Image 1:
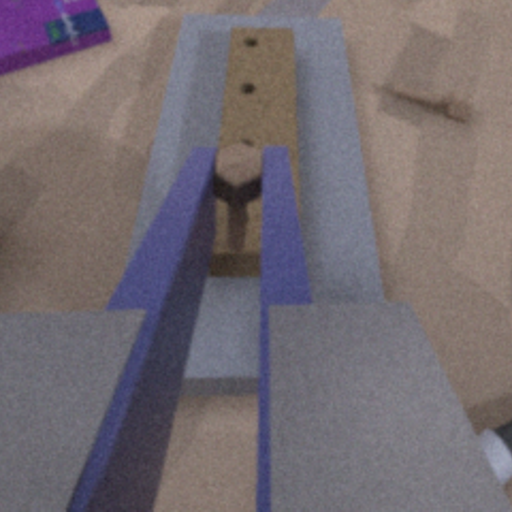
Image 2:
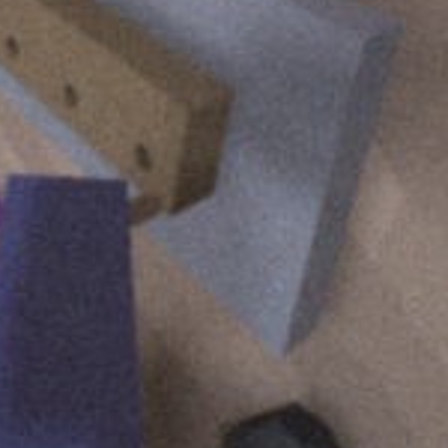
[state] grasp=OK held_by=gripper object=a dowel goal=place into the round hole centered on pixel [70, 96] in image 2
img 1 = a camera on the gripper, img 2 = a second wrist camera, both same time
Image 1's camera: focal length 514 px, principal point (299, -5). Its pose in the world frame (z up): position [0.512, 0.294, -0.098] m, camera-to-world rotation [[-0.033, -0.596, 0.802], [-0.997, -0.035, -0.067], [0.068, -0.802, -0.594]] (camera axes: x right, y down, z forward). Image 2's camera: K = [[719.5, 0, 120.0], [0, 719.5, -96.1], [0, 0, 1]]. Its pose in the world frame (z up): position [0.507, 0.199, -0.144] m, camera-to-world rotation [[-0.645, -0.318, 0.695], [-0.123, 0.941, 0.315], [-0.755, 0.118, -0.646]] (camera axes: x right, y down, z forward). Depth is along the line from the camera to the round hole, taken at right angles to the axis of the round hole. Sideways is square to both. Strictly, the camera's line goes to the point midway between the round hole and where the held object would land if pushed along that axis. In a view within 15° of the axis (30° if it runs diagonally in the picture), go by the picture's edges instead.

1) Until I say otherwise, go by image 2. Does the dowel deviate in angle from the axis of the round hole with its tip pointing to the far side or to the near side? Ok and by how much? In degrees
Can't tell exactly from this view: somewhere between 22° to the near side and 11° to the far side. A closer look or another angle would help.
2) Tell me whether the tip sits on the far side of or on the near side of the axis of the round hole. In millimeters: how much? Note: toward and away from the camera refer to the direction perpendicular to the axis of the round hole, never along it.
Near side, 26 mm
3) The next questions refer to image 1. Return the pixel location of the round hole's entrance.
(244, 145)
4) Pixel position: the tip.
(235, 245)
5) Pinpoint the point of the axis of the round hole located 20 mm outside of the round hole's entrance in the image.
(244, 104)
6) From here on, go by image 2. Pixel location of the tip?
(154, 203)
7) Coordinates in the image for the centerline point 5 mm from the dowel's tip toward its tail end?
(135, 211)
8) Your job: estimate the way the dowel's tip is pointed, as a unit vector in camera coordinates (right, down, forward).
[0.80, -0.07, 0.60]
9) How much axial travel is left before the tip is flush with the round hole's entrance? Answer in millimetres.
7 mm
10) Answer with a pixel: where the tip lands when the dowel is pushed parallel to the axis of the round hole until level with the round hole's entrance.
(179, 190)
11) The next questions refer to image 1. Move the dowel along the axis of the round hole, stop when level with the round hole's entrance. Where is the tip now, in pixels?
(236, 258)
